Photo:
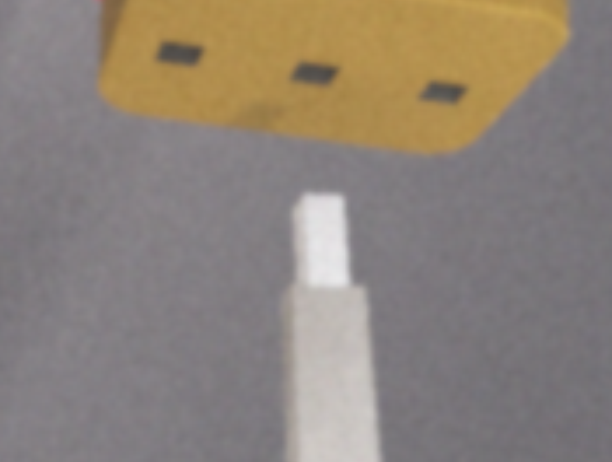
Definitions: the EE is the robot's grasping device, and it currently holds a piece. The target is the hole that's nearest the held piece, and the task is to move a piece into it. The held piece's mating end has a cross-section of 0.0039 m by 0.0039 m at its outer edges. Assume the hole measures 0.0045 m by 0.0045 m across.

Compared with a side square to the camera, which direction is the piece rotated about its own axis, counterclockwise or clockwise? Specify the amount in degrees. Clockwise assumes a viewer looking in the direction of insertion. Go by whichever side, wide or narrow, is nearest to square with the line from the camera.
Can't tell exactly from this view: probably between 37° clockwise and 5° counterclockwise. I'd look again from closer, or from another side.

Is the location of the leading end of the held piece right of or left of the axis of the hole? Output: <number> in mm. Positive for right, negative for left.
0.6

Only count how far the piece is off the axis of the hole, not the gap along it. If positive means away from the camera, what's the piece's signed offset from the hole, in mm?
-1.2 mm

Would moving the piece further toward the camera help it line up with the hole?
No

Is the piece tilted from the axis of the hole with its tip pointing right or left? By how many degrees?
Left, 4°

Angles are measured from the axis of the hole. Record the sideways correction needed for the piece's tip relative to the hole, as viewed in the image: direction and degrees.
Right, 4°

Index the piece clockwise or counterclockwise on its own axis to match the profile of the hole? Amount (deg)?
Can't tell exactly from this view: somewhere between 22° clockwise and 21° counterclockwise. I'd look again from closer, or from another side.
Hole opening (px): (314, 73)
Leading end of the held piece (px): (317, 202)
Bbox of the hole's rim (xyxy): [287, 60, 341, 86]
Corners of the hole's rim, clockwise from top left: (299, 60), (341, 67), (328, 86), (287, 80)
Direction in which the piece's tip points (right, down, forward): [-0.05, -0.99, 0.13]
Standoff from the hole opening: 14.5 mm
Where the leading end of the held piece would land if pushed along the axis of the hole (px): (319, 68)
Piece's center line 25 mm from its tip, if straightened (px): (314, 443)
